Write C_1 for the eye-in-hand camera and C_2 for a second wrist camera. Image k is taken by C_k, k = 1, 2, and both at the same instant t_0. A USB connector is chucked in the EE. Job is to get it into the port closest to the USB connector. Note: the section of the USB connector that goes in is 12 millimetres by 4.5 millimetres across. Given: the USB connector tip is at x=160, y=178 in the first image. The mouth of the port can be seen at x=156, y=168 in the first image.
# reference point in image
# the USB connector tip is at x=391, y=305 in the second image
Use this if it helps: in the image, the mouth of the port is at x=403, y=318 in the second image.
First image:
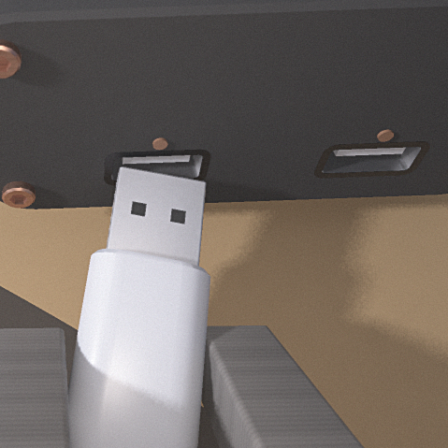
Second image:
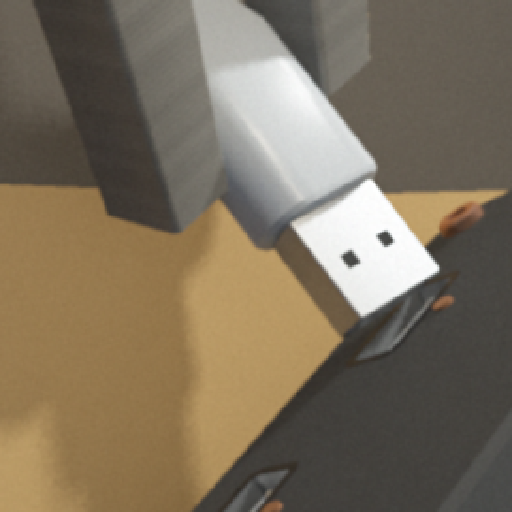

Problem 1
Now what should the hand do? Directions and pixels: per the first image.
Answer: Swing the USB connector's tail end 16° right and 15° towards the camera, pivoting on its leading end. Twist it 3° counterclockwise, as seen from its tail end. Then guide it straight in.
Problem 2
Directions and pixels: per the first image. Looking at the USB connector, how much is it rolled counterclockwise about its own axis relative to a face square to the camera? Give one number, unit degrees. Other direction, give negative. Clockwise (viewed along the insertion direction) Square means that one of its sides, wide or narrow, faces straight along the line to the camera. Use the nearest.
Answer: -6
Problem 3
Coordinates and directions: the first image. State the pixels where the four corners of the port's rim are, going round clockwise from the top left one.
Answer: x=112, y=157, x=203, y=154, x=198, y=177, x=111, y=180
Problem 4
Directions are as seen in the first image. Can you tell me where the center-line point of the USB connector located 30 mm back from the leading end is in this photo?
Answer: x=131, y=415
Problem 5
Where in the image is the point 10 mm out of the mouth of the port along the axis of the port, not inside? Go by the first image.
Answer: x=167, y=227
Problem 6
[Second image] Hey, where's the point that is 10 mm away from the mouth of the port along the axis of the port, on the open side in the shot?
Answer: x=349, y=238
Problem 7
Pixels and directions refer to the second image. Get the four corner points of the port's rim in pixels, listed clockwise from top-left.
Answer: x=415, y=290, x=452, y=276, x=390, y=350, x=353, y=361
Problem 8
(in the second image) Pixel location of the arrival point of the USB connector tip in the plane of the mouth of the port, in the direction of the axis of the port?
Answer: x=401, y=320
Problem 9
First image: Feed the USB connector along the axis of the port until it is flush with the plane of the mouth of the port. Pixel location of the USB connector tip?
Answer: x=158, y=167
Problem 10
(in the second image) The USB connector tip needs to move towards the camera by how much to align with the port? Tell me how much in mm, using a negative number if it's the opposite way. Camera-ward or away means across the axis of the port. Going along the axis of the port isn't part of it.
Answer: -0.2
